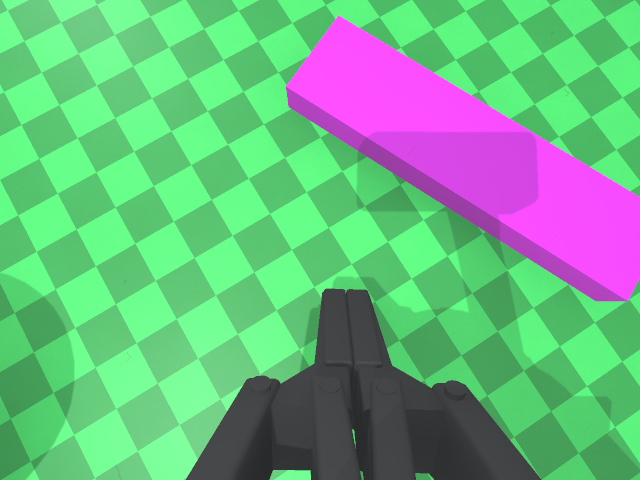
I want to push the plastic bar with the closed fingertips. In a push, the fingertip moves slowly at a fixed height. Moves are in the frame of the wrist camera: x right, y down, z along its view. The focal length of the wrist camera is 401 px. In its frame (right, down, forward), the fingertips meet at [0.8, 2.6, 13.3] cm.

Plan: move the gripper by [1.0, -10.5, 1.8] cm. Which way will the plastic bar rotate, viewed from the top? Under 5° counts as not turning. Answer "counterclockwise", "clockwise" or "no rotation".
clockwise
